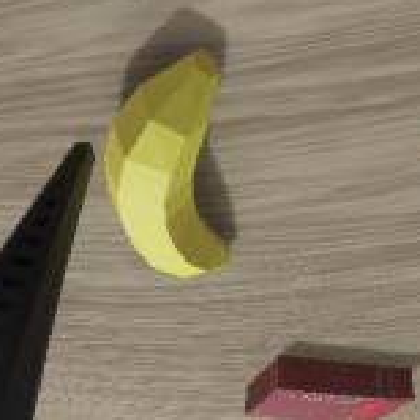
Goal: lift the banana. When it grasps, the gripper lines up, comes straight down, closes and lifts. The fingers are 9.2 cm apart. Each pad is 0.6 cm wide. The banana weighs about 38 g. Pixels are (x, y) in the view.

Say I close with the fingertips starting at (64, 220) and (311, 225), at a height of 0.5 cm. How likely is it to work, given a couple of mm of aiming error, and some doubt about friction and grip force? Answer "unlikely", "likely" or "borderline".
likely
